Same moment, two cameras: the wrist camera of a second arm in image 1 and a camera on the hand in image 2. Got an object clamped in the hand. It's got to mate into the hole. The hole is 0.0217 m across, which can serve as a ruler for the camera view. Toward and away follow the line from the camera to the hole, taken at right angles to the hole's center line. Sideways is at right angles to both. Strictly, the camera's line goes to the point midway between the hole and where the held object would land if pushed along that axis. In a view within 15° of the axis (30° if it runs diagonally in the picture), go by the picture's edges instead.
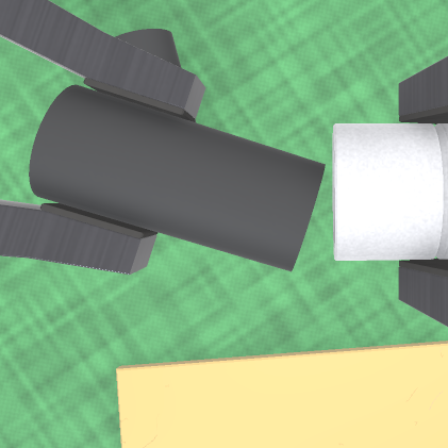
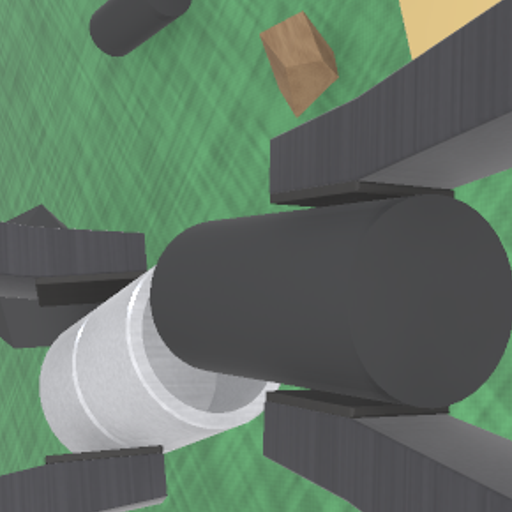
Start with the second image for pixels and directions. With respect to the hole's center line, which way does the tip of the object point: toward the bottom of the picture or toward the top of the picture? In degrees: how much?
15° up
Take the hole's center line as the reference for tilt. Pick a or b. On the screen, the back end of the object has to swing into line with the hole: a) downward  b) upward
b
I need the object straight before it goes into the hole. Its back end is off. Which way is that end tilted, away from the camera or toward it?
Toward the camera.
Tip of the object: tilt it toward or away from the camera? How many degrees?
Toward, 11°
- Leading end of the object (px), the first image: (308, 217)
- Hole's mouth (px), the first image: (333, 192)
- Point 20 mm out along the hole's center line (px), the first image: (227, 193)
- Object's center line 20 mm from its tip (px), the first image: (204, 185)
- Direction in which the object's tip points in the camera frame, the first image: [0.95, 0.30, 0.12]
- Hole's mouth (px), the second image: (210, 338)
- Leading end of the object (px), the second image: (219, 296)
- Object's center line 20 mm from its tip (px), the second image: (294, 297)
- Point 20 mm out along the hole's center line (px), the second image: (287, 296)
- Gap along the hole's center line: 5 mm
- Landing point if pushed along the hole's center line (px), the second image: (203, 306)
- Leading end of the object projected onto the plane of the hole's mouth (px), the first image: (333, 217)
